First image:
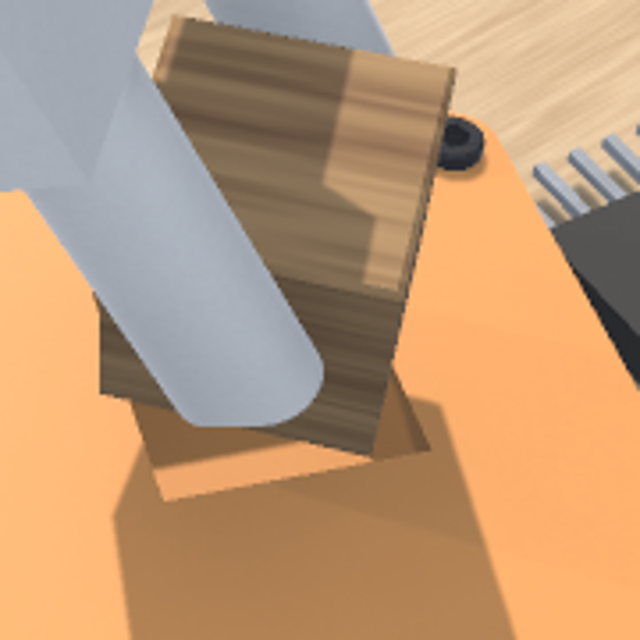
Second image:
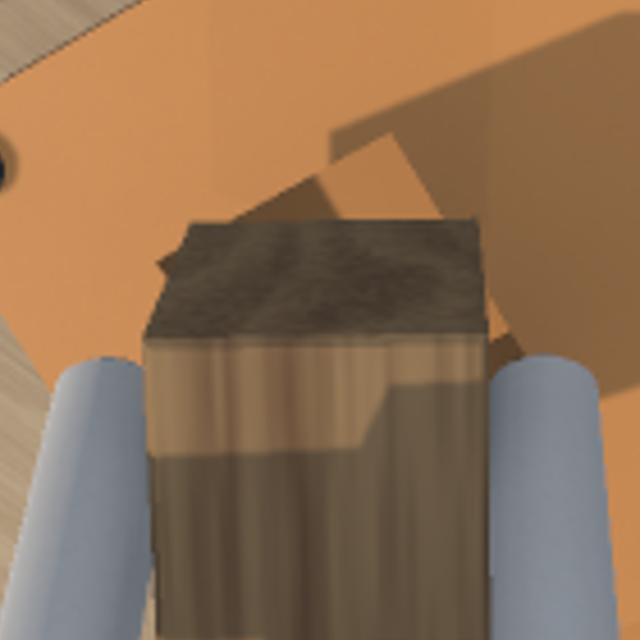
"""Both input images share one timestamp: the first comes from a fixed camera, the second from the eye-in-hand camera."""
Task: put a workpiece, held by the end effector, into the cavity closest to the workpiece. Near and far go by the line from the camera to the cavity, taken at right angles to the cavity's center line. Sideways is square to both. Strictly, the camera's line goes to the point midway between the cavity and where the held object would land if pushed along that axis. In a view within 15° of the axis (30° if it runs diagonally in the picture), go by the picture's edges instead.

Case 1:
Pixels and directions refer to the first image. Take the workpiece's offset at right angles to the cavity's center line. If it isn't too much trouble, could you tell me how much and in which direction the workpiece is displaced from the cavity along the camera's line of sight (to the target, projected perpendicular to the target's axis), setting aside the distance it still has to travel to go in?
1.1 mm toward the camera

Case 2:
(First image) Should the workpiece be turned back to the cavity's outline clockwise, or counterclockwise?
counterclockwise

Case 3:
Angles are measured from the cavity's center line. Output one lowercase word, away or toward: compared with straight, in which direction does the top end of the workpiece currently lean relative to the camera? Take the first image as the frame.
toward

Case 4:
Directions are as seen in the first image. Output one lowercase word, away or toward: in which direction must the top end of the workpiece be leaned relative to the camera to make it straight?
away

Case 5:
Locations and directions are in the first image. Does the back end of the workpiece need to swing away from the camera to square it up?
Yes
